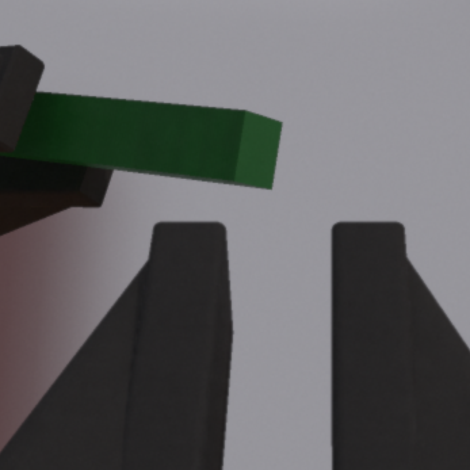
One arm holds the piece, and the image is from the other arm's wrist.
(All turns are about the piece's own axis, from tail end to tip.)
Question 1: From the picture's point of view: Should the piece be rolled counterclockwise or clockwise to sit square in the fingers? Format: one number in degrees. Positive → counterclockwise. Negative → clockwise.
-17.3
